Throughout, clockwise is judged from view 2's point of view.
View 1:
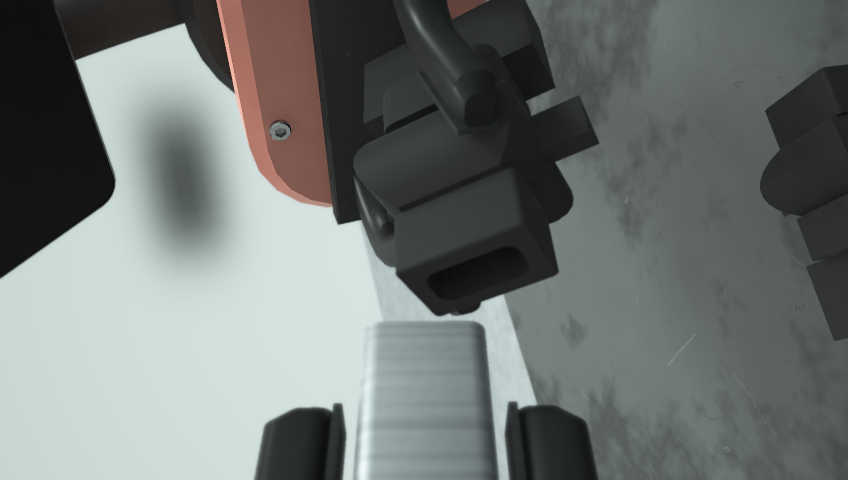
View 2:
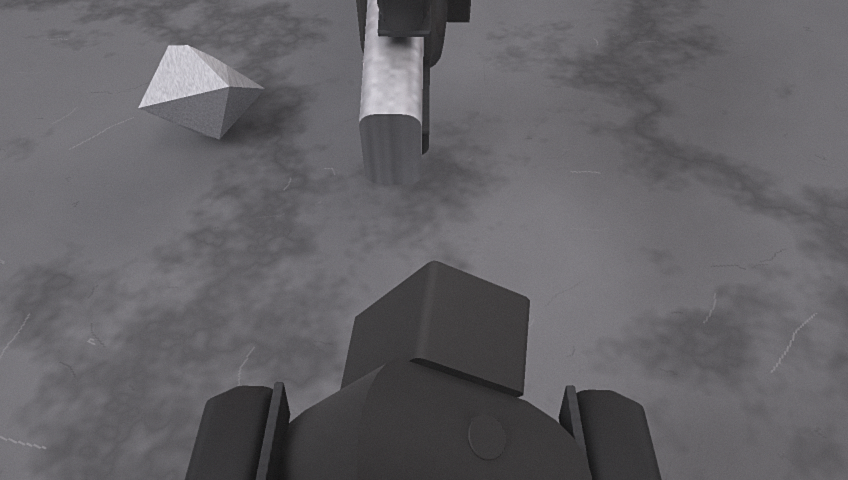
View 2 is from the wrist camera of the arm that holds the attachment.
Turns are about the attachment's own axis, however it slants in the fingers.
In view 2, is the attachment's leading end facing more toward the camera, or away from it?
away
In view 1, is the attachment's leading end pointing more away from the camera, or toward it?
toward
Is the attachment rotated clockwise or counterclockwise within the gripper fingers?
clockwise
